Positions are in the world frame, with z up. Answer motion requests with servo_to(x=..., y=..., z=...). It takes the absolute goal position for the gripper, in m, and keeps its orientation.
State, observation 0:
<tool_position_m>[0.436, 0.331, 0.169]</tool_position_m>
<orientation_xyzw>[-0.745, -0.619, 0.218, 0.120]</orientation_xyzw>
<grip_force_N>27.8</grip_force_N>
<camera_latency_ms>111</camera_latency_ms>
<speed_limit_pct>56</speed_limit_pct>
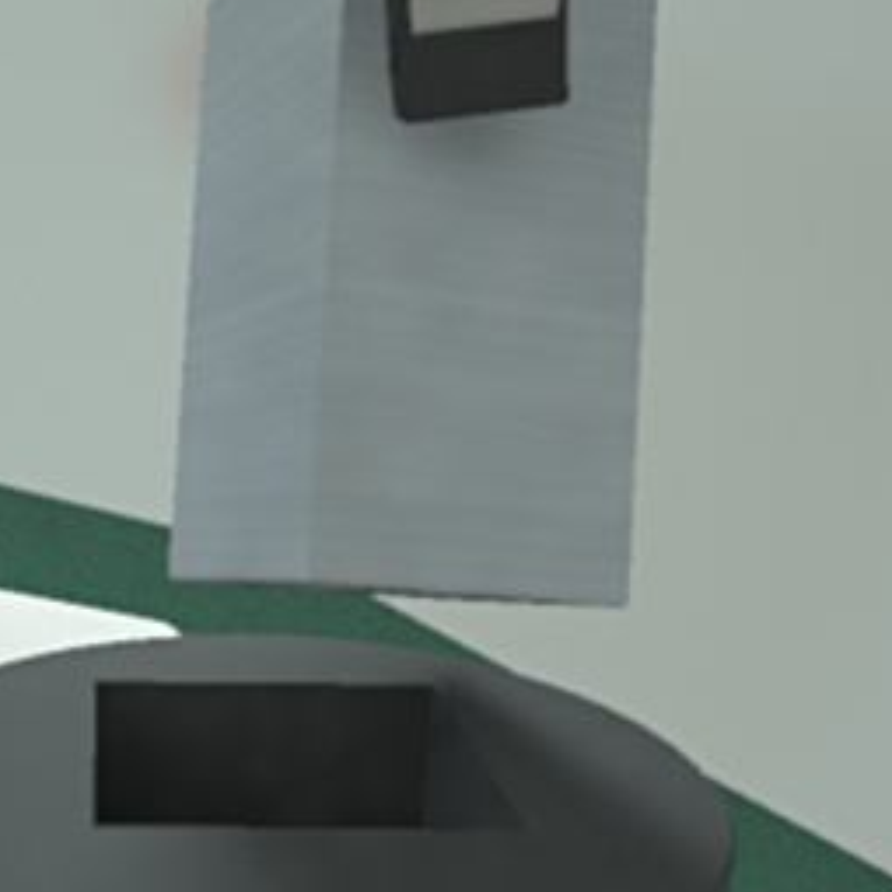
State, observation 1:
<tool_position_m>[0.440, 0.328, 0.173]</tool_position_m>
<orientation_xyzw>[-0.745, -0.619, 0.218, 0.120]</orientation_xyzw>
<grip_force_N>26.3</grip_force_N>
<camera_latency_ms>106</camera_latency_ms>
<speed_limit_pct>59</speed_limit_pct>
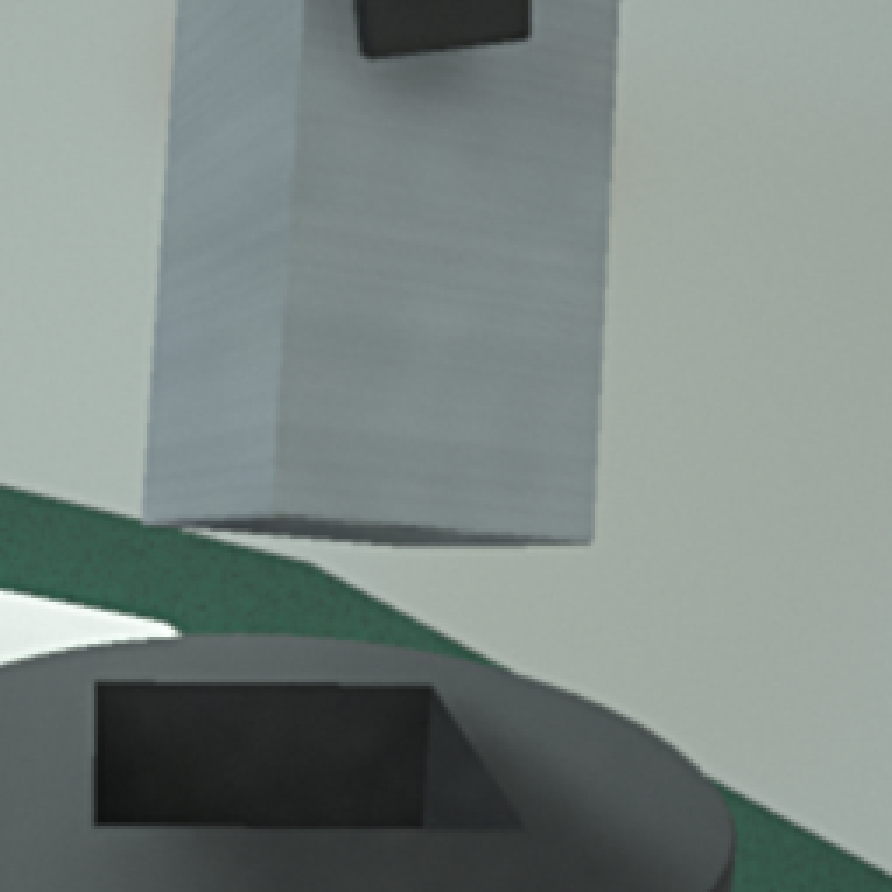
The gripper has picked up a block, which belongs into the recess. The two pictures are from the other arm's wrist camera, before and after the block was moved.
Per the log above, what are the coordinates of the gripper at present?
[0.440, 0.328, 0.173]
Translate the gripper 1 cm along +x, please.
servo_to(x=0.450, y=0.328, z=0.173)
